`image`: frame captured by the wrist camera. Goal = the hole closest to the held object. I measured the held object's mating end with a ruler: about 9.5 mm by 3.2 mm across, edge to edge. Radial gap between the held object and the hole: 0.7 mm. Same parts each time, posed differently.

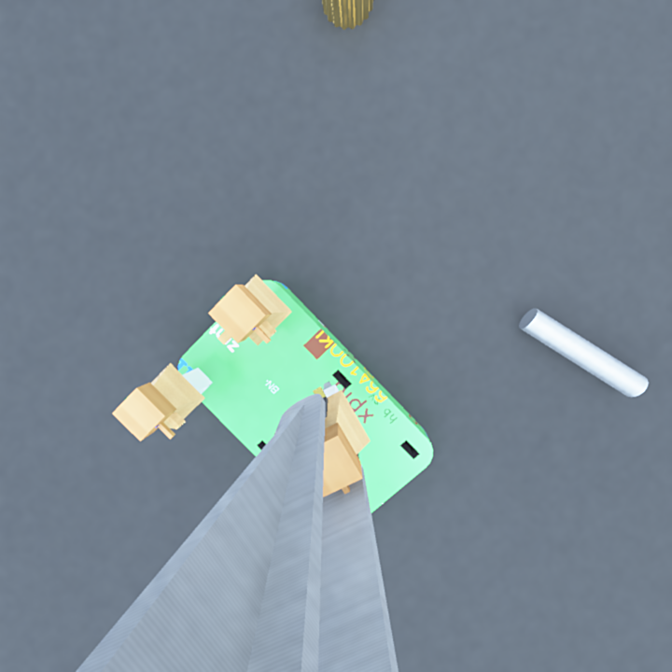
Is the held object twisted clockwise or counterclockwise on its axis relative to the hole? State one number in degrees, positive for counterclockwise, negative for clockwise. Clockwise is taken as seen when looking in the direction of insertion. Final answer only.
-16
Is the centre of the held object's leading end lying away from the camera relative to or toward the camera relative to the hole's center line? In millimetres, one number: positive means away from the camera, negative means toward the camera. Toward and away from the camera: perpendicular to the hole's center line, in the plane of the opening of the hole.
1.8
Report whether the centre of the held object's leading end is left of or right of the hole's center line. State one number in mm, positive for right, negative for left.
-4.0
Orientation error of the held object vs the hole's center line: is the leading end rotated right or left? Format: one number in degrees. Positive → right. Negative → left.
-5
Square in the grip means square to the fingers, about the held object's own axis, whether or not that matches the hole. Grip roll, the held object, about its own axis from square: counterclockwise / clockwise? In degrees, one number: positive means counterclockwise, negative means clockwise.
0
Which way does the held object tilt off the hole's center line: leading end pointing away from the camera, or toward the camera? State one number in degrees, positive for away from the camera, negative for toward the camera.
-4
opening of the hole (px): (341, 379)
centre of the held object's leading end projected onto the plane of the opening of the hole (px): (334, 380)
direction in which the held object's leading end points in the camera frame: [0.00, -0.21, 0.98]
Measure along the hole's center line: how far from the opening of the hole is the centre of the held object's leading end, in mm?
Hard to tell from nearly end-on: probably 1 to 22 mm. A look from the side would help.

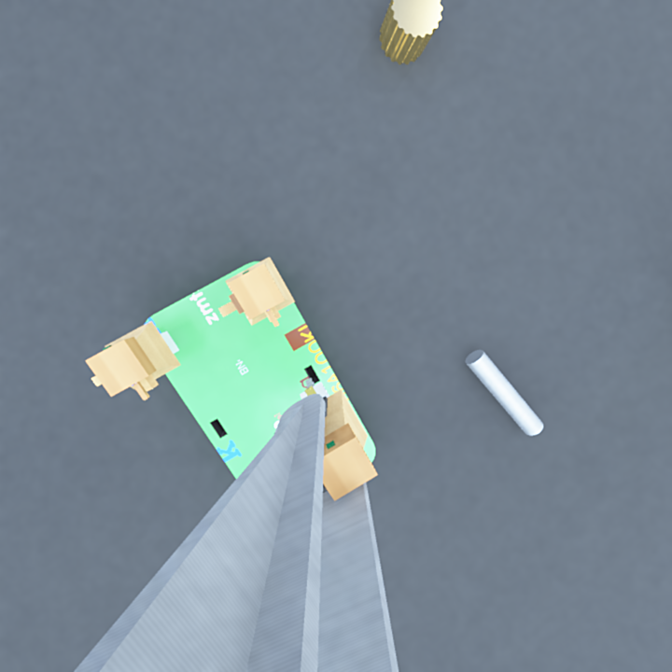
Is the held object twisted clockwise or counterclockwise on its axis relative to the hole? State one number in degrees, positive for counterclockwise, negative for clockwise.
0
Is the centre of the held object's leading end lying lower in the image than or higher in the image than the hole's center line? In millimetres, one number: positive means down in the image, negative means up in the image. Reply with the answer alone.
-1.1
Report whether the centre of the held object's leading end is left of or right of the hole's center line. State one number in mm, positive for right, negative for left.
-2.4
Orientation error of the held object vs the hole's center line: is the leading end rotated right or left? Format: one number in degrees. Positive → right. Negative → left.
-4
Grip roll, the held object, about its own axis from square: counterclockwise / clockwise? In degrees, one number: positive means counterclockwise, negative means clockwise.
0
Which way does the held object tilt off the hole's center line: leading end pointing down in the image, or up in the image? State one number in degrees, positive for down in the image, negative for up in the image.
-7
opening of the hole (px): (312, 374)
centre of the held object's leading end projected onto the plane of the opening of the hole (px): (307, 373)
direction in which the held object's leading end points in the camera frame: [-0.22, -0.25, 0.94]
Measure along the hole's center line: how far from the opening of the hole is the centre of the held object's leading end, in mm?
Hard to tell from nearly end-on: probably 10 to 32 mm. A look from the side would help.

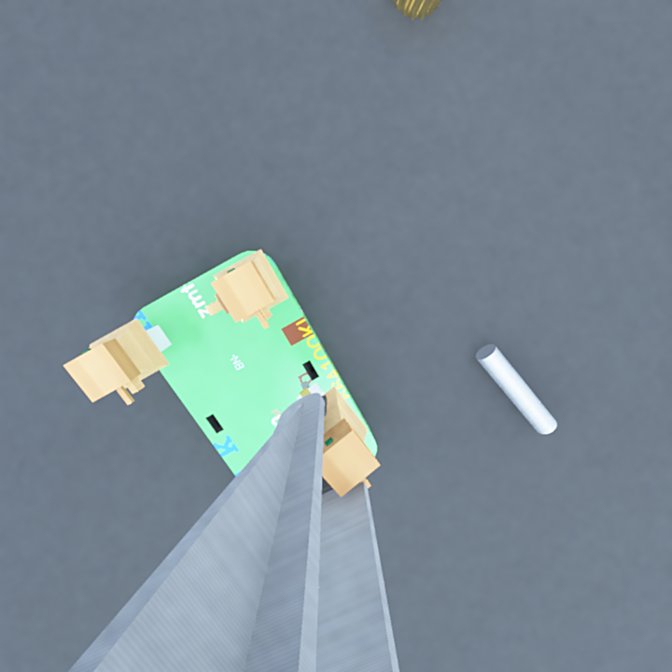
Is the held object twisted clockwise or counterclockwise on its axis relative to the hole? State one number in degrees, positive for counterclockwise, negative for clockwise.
7
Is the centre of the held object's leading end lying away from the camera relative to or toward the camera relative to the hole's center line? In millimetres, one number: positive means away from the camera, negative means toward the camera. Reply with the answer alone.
3.0
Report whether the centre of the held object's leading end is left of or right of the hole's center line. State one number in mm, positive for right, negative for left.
-2.3
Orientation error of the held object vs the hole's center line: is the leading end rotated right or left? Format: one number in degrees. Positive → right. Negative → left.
-8
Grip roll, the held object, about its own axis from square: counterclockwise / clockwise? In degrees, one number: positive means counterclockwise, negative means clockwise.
8
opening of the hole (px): (310, 370)
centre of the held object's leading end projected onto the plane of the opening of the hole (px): (307, 376)
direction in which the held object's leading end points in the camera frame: [-0.25, -0.21, 0.95]
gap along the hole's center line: 19.6 mm

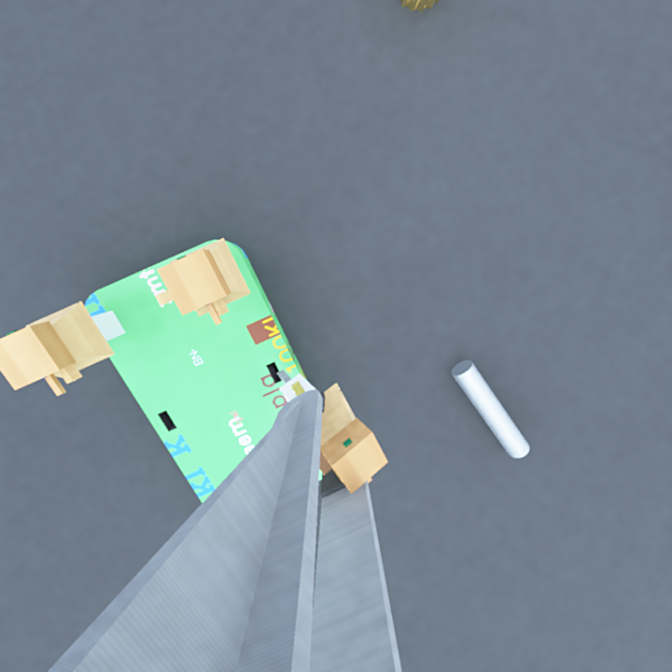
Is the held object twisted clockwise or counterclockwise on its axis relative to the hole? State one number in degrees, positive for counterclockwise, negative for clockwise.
5
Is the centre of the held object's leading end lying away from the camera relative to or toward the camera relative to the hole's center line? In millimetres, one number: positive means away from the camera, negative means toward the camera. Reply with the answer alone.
-2.6
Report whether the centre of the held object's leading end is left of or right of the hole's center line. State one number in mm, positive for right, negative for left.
4.9
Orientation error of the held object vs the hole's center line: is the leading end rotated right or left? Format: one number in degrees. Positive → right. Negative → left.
-24
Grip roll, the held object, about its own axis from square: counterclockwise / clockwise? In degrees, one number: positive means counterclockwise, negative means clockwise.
4
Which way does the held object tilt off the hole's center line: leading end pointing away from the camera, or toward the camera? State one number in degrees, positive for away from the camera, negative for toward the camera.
-4
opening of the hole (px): (274, 372)
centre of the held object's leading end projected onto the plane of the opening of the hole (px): (285, 369)
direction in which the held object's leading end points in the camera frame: [-0.49, -0.31, 0.81]
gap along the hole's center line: 13.2 mm

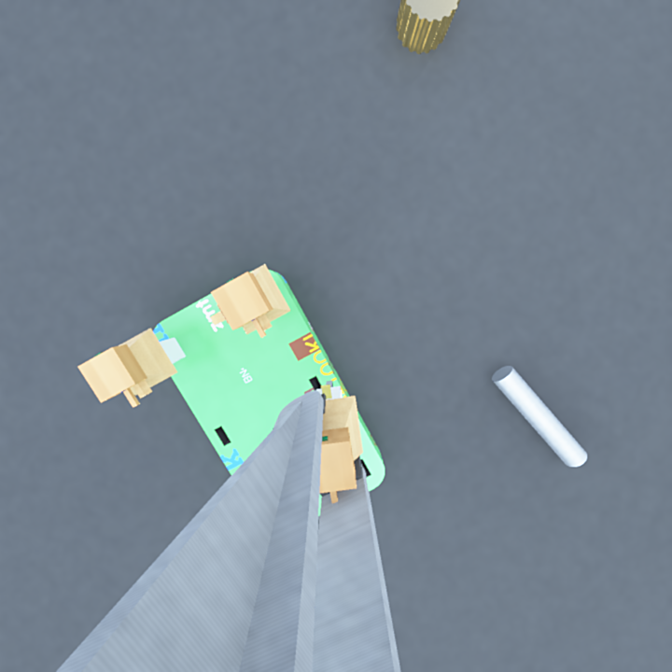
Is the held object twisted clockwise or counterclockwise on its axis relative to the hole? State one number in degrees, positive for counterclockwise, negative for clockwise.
-20
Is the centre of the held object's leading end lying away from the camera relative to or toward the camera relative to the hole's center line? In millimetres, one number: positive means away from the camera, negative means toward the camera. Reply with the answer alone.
-4.6
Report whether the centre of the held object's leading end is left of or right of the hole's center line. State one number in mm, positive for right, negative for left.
7.3
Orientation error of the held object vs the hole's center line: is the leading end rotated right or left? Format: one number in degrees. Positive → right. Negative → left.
-1
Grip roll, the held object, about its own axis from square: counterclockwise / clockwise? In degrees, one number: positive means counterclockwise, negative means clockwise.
-20
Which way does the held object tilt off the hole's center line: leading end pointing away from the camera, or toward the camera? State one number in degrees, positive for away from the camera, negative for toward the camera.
-5
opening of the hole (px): (317, 386)
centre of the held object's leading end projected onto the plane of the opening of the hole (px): (331, 380)
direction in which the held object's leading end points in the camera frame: [0.00, -0.22, 0.98]
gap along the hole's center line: 18.0 mm

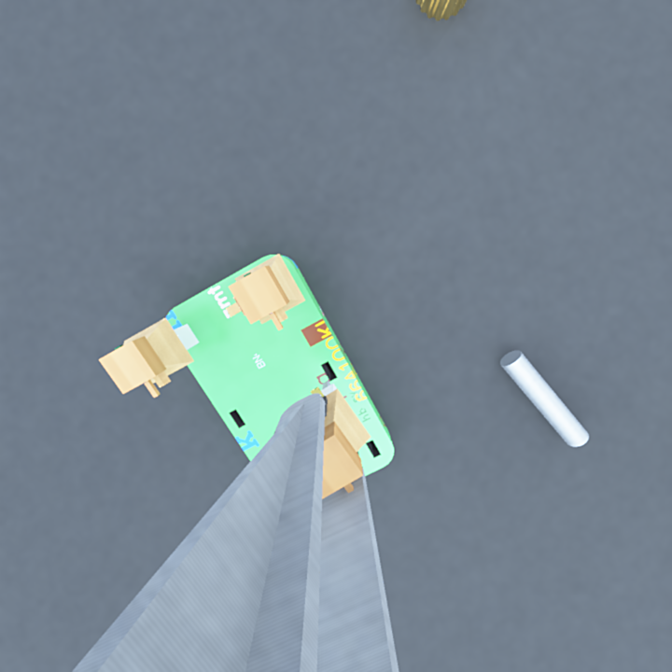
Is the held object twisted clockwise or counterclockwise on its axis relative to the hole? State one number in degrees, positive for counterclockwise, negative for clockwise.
5
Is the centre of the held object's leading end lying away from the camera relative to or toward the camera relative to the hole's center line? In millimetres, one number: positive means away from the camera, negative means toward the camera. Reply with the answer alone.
1.6
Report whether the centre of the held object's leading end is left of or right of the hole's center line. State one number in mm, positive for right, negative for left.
1.2
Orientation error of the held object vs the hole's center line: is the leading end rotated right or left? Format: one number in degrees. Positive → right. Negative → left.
0
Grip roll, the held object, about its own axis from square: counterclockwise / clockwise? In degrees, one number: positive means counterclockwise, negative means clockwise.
5
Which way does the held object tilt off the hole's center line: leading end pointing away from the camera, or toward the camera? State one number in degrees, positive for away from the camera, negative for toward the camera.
0
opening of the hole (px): (329, 371)
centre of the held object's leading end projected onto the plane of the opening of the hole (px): (331, 374)
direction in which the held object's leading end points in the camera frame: [0.00, -0.22, 0.98]
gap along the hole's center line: 22.9 mm

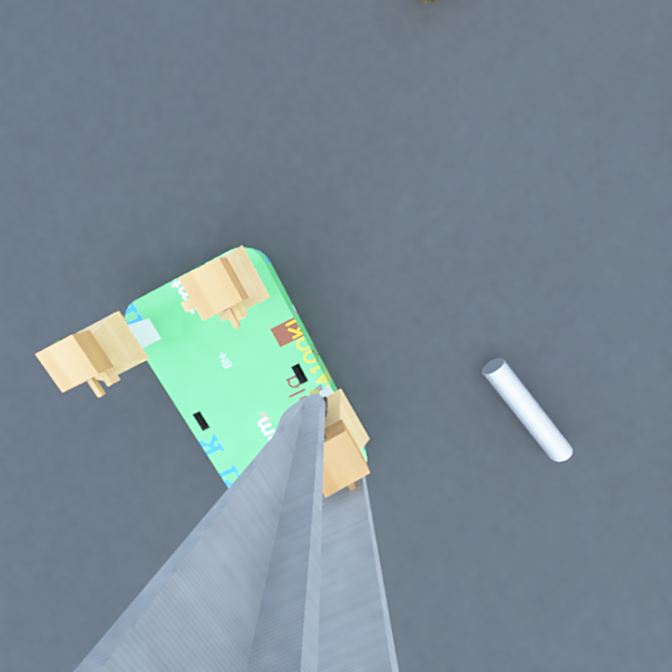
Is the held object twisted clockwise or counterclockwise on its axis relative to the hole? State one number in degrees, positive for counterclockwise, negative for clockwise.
2
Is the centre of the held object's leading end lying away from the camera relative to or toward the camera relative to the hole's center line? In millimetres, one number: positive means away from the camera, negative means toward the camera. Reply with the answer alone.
3.6
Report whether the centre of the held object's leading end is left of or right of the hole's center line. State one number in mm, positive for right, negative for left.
13.5
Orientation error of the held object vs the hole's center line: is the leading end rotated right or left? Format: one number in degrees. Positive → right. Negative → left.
-5
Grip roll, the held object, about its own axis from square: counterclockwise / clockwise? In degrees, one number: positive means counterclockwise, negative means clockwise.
0
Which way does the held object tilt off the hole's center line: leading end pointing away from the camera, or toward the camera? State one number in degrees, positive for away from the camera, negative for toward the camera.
4
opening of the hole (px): (299, 373)
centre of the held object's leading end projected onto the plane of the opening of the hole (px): (323, 385)
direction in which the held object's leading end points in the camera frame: [-0.10, -0.17, 0.98]
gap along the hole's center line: 11.3 mm

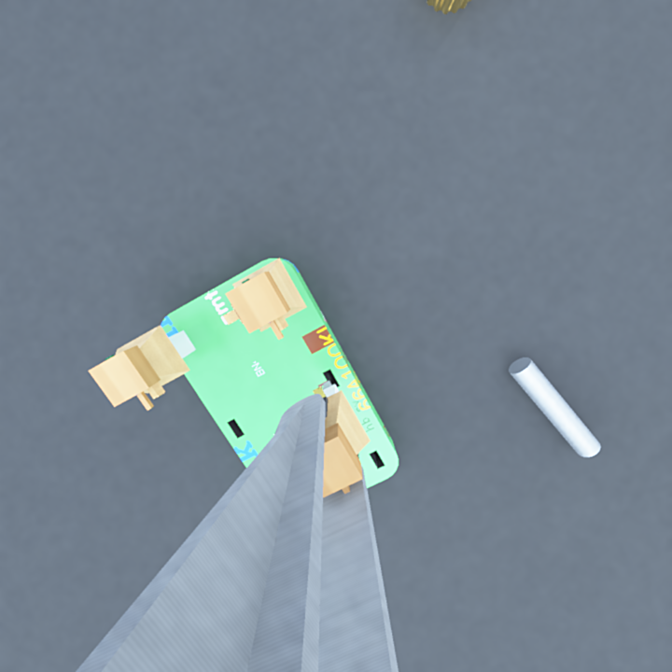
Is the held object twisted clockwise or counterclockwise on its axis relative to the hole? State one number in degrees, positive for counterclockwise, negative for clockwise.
0
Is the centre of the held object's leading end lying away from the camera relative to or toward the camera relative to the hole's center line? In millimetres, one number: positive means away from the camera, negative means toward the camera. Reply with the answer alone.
0.0
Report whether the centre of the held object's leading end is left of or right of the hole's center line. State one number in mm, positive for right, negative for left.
0.0
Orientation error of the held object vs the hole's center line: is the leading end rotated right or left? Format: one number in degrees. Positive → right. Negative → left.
0
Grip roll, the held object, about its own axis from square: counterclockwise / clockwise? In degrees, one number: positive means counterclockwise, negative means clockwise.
0
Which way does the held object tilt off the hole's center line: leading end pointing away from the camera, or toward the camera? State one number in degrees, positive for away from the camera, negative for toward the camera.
0
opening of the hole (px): (331, 379)
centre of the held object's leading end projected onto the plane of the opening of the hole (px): (331, 379)
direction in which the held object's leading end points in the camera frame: [0.00, -0.22, 0.98]
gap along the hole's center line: 14.6 mm
